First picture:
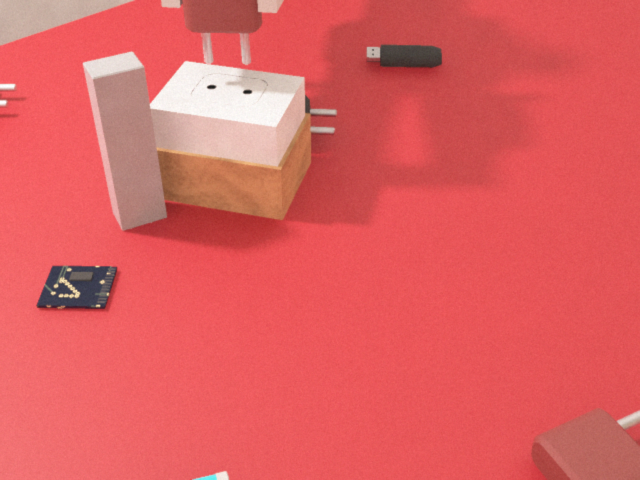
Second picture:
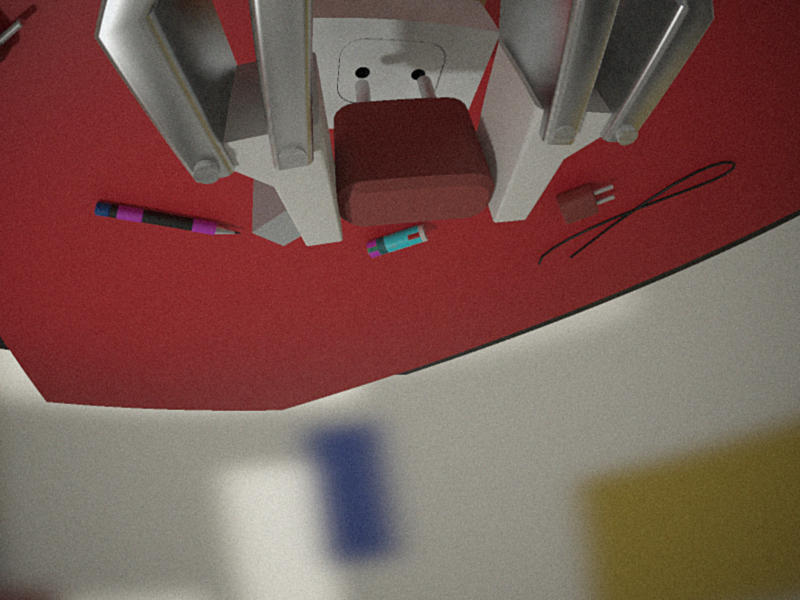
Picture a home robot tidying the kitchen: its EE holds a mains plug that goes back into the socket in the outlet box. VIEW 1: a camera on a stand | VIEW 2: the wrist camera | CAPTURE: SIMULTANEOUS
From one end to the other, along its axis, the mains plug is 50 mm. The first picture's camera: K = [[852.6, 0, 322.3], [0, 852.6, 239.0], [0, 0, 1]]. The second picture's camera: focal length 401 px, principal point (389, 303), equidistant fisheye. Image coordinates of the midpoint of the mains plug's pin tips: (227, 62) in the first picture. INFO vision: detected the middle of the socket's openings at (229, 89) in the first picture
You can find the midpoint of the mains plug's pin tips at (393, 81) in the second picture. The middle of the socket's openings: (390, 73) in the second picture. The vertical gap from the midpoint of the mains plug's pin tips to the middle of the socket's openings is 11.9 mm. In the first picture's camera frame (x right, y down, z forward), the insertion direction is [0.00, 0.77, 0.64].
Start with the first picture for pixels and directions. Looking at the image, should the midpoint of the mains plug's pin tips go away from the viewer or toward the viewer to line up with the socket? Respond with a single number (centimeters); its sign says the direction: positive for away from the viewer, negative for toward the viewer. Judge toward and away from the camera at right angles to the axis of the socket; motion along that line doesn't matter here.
-0.58
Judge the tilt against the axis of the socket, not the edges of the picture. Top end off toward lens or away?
away
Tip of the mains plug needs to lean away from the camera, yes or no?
Yes
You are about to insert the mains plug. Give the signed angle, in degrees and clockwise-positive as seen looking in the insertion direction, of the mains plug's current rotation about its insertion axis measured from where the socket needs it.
-8.7°
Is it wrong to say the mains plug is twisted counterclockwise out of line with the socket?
No
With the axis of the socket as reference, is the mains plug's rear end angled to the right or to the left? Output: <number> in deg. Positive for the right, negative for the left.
-1.2
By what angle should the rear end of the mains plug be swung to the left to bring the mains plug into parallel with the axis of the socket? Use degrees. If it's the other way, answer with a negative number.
-1.2
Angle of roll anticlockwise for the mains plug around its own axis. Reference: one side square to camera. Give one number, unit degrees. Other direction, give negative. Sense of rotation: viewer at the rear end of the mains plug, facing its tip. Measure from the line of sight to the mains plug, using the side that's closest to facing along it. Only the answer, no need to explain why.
-14.1
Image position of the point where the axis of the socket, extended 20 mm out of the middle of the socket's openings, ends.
(226, 53)
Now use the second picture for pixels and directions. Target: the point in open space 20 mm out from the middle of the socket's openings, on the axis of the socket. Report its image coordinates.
(400, 111)
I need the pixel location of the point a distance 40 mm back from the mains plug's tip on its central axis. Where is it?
(412, 175)
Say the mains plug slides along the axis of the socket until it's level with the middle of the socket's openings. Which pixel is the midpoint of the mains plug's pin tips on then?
(387, 60)
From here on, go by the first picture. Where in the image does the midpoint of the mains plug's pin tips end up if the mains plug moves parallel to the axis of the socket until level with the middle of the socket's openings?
(229, 83)
